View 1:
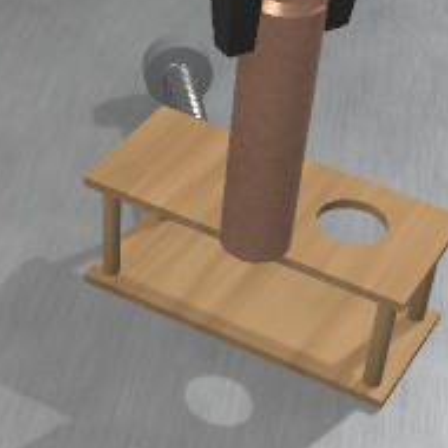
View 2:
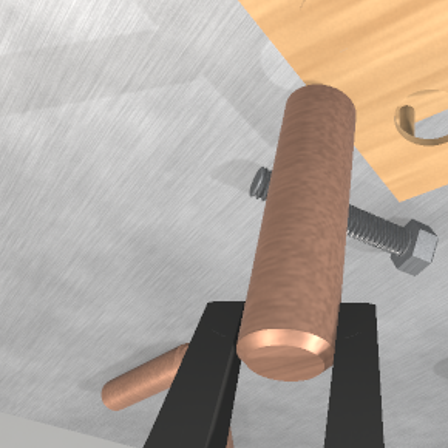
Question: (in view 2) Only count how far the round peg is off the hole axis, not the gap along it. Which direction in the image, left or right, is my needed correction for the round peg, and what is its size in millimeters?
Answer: Right, 28.1 mm
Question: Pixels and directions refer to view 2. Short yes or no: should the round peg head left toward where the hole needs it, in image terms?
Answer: No
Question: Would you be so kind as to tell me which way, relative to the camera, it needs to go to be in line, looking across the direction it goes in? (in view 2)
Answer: Away from the camera
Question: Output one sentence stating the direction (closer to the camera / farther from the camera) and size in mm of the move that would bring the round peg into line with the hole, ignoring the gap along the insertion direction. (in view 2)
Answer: Move it 1.6 mm farther from the camera.
